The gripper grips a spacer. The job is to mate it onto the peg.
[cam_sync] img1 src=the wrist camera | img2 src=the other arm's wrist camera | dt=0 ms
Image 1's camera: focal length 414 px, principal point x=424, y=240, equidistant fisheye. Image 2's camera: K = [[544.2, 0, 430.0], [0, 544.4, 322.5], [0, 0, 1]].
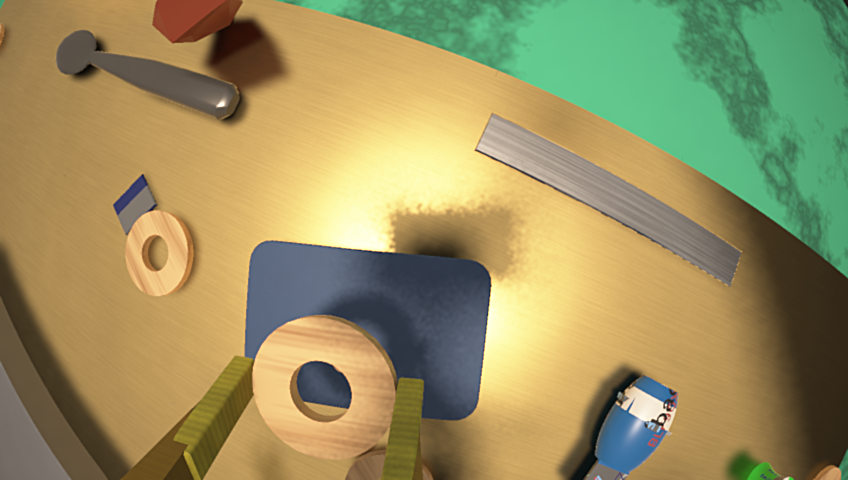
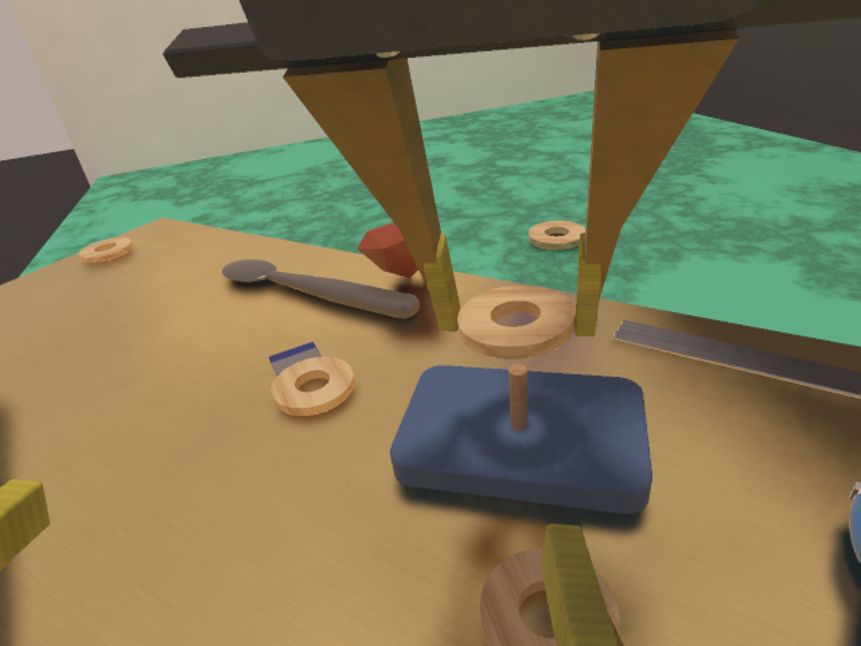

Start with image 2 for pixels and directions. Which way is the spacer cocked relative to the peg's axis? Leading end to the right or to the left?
Right
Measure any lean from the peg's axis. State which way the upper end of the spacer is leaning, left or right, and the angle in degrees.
Left, 3 degrees
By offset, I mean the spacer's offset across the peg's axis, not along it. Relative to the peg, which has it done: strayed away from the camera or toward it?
toward
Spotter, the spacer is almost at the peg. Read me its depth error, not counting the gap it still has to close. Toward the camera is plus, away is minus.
+1.7 mm
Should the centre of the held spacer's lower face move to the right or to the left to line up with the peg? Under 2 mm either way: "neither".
neither
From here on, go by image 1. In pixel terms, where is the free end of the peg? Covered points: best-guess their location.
x=342, y=362
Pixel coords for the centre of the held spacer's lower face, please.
x=325, y=386
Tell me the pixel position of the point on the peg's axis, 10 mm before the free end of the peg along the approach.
x=334, y=371
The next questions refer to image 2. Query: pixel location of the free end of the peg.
x=518, y=368
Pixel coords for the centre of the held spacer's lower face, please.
x=516, y=325
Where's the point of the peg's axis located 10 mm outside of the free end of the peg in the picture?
x=517, y=344
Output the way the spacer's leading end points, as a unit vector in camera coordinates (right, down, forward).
[0.15, 0.84, 0.52]
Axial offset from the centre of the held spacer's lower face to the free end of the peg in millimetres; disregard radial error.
18.2 mm
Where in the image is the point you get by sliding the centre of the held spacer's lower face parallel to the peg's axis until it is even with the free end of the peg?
x=517, y=371
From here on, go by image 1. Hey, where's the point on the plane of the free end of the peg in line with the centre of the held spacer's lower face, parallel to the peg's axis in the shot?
x=342, y=367
